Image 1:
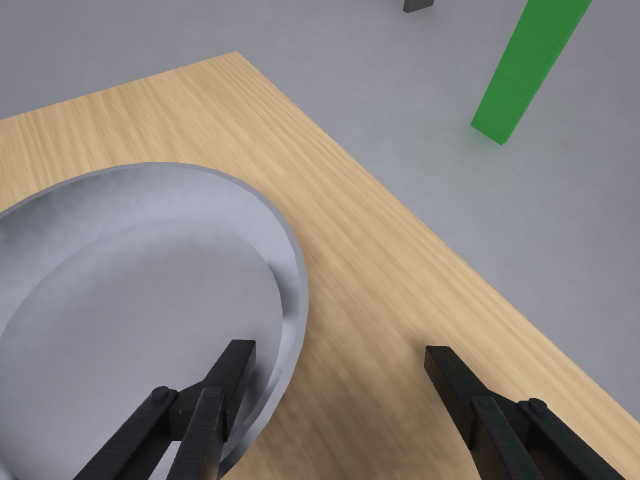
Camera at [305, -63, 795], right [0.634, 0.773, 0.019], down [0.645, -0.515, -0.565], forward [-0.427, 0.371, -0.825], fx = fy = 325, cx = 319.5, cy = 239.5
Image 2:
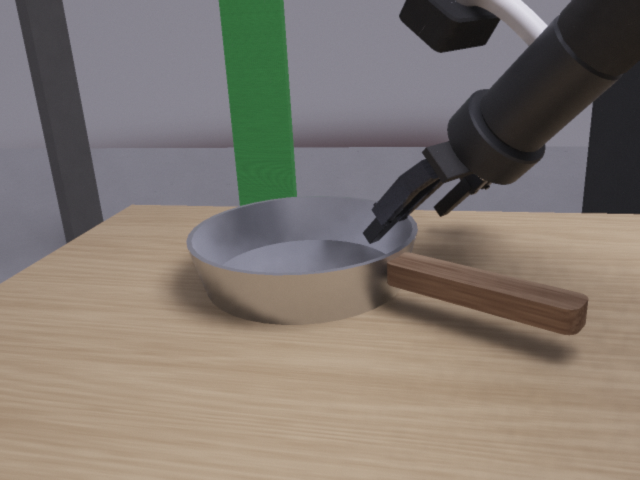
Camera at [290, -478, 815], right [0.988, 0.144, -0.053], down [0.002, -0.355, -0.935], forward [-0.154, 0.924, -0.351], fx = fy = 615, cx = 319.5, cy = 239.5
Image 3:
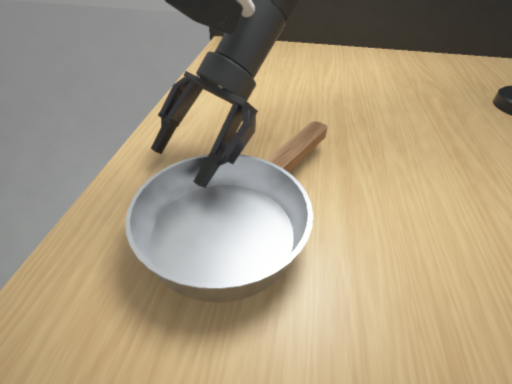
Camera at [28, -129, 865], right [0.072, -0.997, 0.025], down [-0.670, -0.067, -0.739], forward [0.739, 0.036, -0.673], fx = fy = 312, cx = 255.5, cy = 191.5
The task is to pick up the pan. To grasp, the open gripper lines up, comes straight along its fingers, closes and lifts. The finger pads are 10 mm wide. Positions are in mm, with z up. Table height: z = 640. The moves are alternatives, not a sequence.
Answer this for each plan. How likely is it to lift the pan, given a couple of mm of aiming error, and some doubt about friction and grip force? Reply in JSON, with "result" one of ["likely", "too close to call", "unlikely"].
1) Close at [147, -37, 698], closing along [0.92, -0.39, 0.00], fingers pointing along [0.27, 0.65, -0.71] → {"result": "unlikely"}
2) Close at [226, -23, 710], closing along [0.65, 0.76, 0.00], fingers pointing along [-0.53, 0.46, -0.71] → {"result": "unlikely"}
